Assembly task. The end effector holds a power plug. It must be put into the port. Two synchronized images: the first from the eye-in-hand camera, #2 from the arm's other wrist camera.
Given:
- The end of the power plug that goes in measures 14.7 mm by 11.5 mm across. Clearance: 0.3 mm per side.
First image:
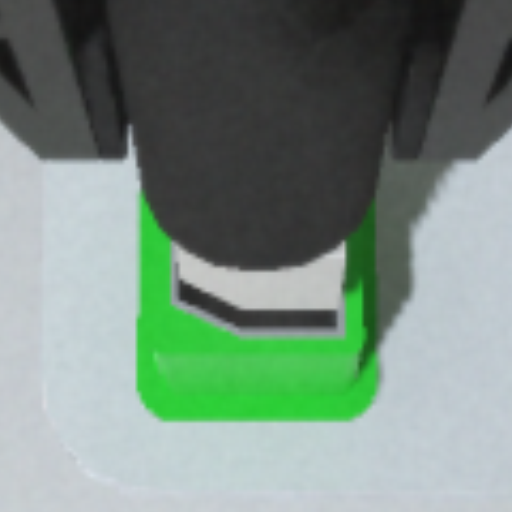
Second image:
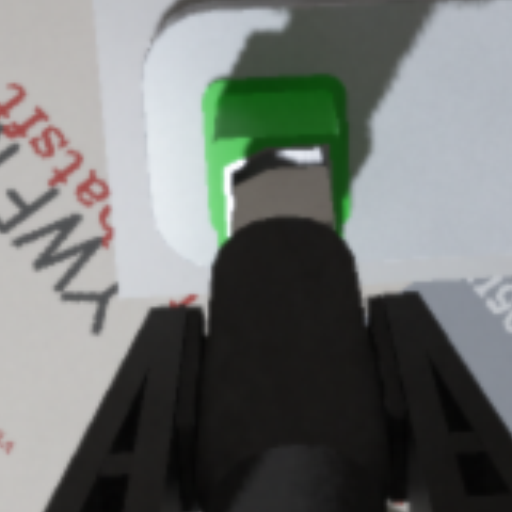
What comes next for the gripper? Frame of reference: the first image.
It's lined up and straight, so push it straight in.
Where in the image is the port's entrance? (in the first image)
[257, 230]
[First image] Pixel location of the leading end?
[259, 212]
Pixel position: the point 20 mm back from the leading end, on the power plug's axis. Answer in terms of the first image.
[259, 133]
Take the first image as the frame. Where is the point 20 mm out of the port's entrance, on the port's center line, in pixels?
[257, 158]
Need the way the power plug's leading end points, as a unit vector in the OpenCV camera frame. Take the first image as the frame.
[0.00, 0.31, 0.95]
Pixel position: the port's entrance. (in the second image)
[279, 207]
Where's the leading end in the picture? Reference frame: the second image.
[281, 223]
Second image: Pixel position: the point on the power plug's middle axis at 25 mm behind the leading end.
[286, 323]
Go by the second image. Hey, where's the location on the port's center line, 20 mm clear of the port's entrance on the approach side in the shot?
[283, 280]
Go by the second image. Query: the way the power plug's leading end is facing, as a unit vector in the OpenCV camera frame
[-0.05, -0.26, 0.96]
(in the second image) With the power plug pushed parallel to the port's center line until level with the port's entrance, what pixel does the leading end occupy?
[280, 206]
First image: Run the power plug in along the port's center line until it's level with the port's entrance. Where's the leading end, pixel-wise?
[259, 229]
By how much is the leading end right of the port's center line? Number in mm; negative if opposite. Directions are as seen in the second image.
0.1
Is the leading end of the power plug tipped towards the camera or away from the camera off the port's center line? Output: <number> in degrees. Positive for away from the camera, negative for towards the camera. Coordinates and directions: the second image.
0
